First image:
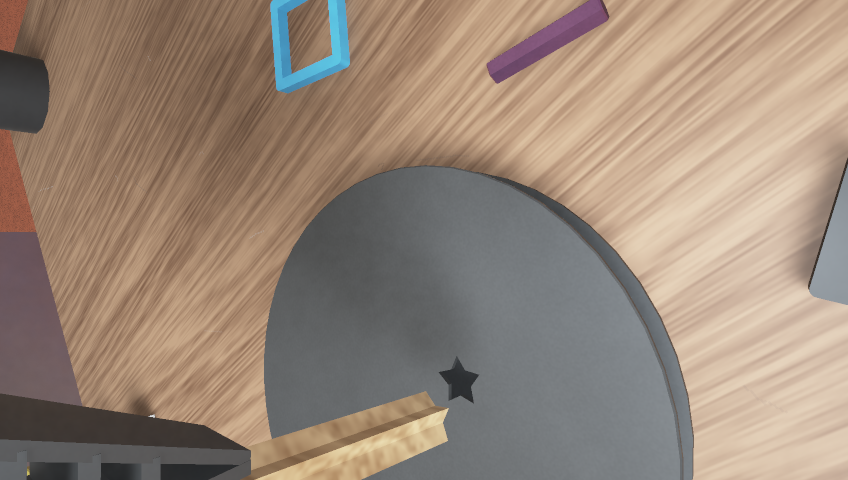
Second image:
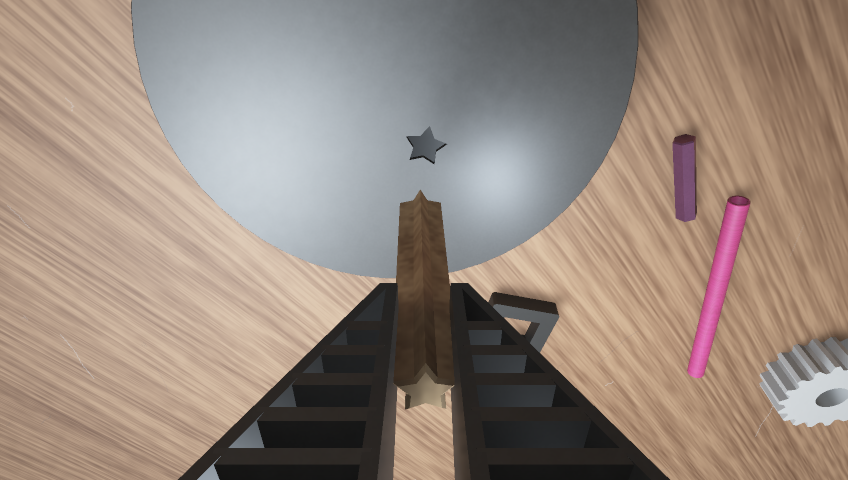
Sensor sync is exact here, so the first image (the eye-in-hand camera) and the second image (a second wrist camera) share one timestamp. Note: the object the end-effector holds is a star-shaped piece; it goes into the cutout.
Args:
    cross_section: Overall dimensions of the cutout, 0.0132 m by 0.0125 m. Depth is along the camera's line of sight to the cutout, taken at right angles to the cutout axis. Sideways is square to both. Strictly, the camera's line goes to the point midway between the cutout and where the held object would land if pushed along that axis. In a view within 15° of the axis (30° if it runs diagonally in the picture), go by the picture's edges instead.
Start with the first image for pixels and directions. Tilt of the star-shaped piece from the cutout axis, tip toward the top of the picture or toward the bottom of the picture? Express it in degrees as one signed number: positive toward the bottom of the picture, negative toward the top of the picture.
4
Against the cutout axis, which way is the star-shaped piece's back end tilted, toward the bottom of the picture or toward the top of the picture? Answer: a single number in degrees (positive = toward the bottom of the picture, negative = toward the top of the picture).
-4
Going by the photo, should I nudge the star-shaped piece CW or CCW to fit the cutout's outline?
Nudge it 11° CW.
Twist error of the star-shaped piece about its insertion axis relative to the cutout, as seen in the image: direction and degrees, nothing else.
counterclockwise 11°
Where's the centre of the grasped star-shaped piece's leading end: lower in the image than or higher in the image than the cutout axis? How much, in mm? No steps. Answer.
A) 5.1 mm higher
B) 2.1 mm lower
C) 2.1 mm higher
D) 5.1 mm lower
D
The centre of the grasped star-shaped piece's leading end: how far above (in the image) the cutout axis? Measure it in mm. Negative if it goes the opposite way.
-5.1
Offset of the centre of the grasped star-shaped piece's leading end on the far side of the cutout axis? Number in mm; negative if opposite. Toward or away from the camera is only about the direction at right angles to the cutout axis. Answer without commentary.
-6.1
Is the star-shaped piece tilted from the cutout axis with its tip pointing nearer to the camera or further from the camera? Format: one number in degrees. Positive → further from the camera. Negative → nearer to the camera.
-4
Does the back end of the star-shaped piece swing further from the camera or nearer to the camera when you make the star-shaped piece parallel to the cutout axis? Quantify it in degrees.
4 deg nearer
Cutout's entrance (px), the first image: (459, 381)
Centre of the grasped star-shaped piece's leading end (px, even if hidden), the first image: (433, 417)
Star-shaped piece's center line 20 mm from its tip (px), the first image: (365, 443)
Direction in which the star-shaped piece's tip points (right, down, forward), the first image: [0.67, 0.02, 0.75]
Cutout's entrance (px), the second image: (425, 146)
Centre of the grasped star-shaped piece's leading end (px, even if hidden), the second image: (420, 207)
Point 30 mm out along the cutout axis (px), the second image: (424, 196)
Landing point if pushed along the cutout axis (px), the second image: (421, 169)
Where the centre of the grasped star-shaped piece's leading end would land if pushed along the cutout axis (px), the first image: (484, 391)
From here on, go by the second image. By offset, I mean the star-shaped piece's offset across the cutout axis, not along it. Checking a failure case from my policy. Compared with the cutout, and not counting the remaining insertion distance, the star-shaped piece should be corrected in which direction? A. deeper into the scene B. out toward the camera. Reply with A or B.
B
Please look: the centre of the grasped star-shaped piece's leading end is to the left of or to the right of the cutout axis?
Left
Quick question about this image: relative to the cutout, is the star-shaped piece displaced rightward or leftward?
It's displaced leftward.
